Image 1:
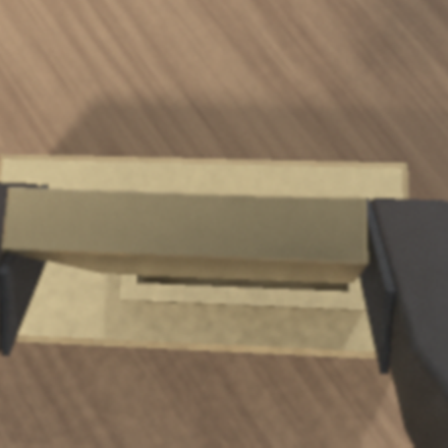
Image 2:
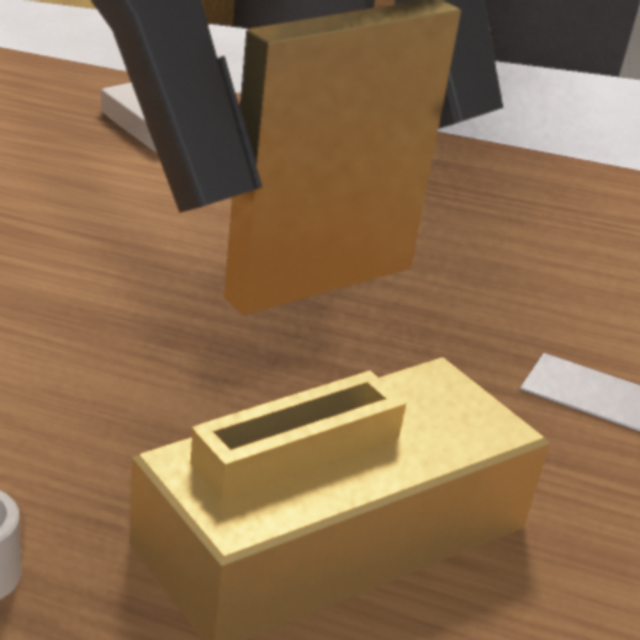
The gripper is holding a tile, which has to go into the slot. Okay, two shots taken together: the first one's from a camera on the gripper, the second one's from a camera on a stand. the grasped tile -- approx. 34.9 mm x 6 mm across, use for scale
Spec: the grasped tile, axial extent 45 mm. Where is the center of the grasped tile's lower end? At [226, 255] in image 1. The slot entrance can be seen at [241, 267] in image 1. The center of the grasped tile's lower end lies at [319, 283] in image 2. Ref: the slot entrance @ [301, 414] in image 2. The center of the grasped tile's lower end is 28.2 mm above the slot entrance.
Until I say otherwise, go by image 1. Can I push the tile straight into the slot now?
Yes. It's lined up and straight, so push it straight in.
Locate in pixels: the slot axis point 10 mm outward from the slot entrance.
[236, 263]
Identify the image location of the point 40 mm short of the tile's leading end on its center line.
[188, 229]
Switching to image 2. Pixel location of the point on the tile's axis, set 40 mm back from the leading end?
[351, 53]
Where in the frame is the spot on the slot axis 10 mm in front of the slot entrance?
[307, 370]
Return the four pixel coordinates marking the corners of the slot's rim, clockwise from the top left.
[211, 431], [367, 381], [387, 398], [230, 450]
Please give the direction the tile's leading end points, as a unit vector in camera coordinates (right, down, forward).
[-0.03, 0.79, 0.62]
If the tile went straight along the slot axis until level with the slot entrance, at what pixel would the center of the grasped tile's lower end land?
[300, 414]
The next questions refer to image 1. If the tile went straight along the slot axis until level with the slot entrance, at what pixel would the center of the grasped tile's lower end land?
[242, 267]
